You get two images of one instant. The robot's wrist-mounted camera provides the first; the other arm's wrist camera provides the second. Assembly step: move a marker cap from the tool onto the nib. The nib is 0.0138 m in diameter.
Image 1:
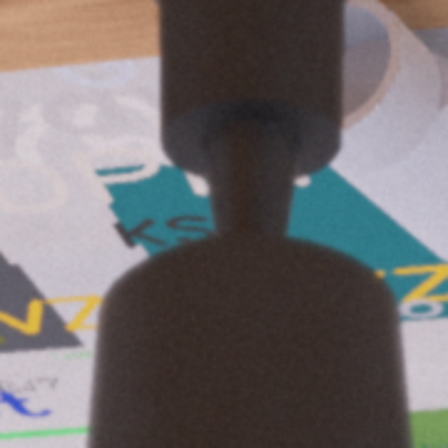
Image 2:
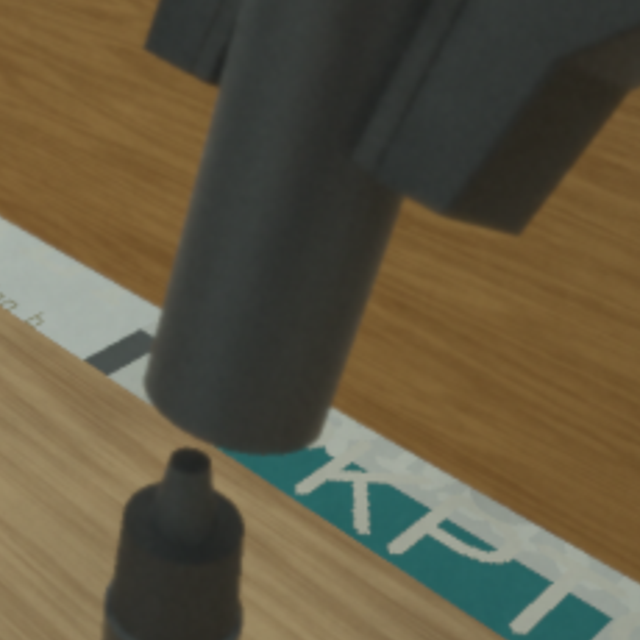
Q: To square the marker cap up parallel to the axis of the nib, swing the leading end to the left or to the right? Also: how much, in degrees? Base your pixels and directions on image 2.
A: Right, 7.9°
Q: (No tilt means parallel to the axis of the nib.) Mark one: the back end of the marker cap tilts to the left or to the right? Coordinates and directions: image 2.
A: right
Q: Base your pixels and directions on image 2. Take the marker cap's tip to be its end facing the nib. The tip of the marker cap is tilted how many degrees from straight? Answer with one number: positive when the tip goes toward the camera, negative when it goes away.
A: +6.6°
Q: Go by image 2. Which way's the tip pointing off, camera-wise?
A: Toward the camera.
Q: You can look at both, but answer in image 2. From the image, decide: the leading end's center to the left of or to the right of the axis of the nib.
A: Right
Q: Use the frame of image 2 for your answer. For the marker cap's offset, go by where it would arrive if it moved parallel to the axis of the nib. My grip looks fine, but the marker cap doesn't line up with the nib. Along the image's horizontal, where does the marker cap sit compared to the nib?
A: To the right of it.
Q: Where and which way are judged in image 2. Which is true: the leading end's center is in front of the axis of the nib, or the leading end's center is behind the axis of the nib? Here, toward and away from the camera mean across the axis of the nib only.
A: Behind
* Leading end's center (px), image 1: [249, 319]
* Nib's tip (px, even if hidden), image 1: [251, 259]
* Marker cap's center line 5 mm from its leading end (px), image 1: [249, 400]
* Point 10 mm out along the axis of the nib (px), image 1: [250, 422]
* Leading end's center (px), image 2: [232, 402]
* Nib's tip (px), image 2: [190, 460]
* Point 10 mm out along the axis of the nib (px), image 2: [199, 380]
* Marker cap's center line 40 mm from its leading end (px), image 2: [353, 6]
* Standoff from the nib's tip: 0.56 cm
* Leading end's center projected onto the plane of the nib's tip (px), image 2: [226, 445]
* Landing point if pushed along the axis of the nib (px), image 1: [249, 229]
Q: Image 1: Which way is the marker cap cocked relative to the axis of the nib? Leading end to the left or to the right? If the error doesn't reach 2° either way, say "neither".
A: neither
